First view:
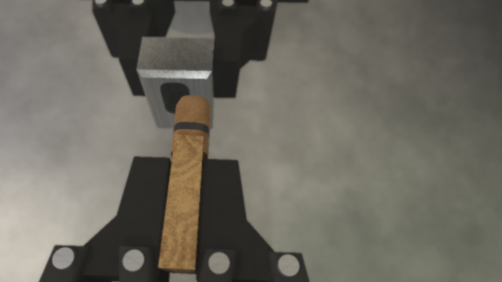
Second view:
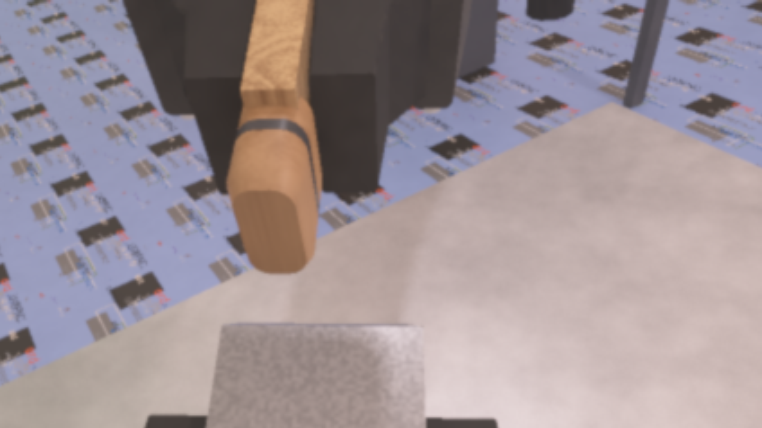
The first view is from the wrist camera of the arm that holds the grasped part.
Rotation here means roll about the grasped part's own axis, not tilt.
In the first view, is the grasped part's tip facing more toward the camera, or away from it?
away
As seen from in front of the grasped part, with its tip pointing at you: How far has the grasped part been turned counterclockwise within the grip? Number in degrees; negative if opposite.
+1
